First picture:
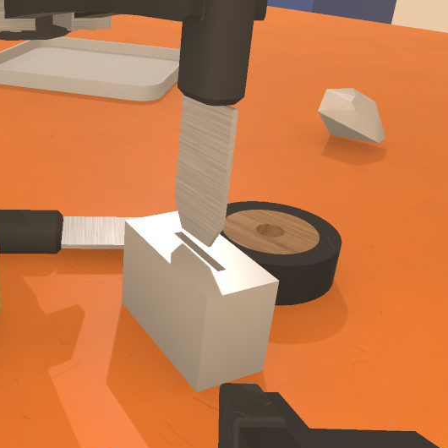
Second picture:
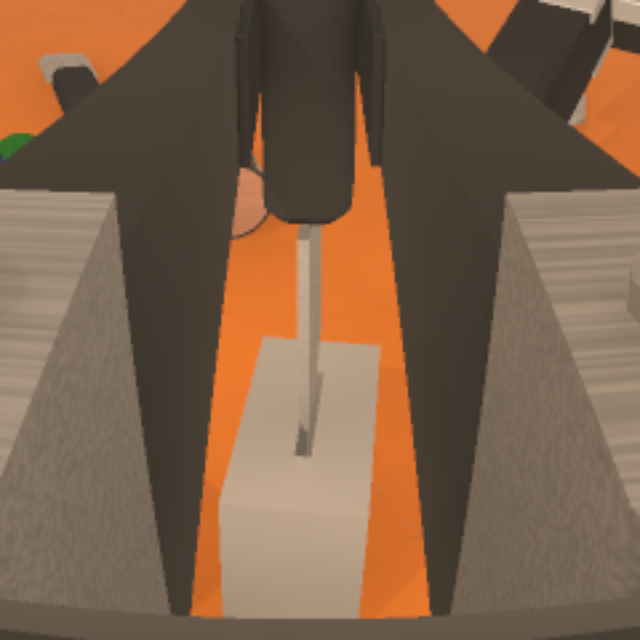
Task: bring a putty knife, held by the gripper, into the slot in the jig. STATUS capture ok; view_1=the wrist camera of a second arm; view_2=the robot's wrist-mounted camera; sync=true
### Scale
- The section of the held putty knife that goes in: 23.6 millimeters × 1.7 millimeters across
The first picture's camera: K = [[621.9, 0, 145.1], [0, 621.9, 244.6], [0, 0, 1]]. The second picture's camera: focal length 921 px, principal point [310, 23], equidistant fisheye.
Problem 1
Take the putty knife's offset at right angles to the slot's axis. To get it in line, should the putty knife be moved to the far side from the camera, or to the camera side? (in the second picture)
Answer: To the far side from the camera, 2 mm.
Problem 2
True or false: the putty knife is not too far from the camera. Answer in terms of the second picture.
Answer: True
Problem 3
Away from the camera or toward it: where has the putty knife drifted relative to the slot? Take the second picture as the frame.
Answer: Toward it
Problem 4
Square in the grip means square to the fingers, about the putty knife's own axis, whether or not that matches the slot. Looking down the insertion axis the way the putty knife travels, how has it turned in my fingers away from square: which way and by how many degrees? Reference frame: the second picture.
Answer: Clockwise, 5 degrees
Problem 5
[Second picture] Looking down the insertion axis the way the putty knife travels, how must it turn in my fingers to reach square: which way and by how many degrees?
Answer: Counterclockwise, 5 degrees
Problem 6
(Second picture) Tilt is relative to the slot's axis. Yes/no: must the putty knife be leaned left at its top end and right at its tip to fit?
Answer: no
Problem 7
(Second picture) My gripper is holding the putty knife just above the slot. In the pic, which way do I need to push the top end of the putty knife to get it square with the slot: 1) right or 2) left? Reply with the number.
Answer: 1
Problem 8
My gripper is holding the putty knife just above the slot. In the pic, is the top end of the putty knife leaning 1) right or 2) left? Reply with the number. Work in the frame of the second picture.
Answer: 2
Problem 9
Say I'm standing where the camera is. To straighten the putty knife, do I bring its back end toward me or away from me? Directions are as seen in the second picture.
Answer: Away
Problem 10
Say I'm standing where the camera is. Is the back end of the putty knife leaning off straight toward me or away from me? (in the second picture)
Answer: Toward
